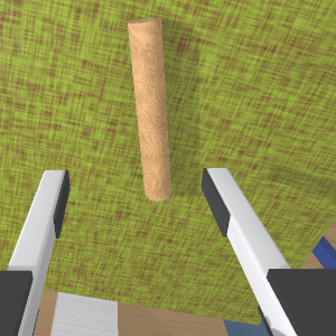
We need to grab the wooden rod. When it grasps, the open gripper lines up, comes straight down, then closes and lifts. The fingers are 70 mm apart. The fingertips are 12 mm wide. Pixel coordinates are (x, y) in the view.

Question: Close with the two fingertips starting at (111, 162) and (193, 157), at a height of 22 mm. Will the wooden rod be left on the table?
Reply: Yes.
